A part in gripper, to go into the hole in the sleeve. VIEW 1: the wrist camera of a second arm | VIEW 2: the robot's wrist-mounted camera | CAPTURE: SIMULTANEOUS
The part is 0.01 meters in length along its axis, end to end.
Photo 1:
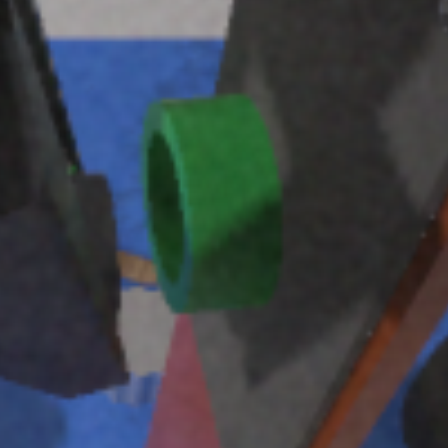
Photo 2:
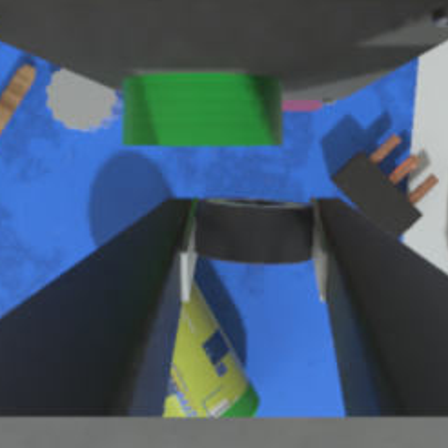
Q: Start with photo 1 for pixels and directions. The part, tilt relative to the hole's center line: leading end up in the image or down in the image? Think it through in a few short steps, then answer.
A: Leading end at (108, 253)
10 mm back along its center line: (34, 258)
If it were straight, that would be at (34, 261)
The difference has a component of 3.3 px up in the image
At about 7.36 px/mm, that's 3.3 / 7.36 = 0.4 mm
Its tail end leans asin(0.4 / 10) = 2° that way, so its leading end points down in the image
Final answer: Down

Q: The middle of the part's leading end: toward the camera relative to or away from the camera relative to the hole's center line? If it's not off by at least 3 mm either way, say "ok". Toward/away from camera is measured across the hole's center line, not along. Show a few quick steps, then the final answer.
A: Photo 1: leading end at (108, 253), hole at (164, 207)
Photo 2: leading end at (255, 202), hole at (203, 145)
Let g be the gap along the axis, d the offset away from photo 1's camera, and s the offset downward in photo 1
s ≈ 5.6 mm
In photo 1 it looks 8.3 mm out along the axis: 0.98 g + 0.21 d = 8.3
In photo 2 it looks 10.0 mm across the axis (right is positive): -0.5 d + 0.87 s = 10.0
Solving: g = 10.7 mm, d = -10.3 mm
Final answer: Toward

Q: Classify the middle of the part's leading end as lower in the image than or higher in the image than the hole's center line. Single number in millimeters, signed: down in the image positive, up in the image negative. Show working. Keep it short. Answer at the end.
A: Leading end at (108, 253), hole at (164, 207)
Gap along the axis ≈ 10.7 mm
Pushed straight in, it lands at (184, 245)
Its miss has a component of 39.5 px down in the image
Scale that way ≈ 7.03 px/mm
Offset = 39.5 / 7.03 = 5.6 mm
Final answer: +5.6

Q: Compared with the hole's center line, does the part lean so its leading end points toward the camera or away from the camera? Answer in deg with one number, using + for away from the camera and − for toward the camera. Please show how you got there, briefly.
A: If it were straight, the part would be seen about 81° from end-on
It's seen about 83° from end-on
Its tail end leans 83 - 81 = 2° away from the camera, so its leading end points toward the camera
Final answer: -2
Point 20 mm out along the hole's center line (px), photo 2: (202, 248)
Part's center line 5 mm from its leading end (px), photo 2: (254, 229)
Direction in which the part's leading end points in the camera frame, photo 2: [0.05, -0.99, 0.10]
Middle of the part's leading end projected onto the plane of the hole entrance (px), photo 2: (255, 145)
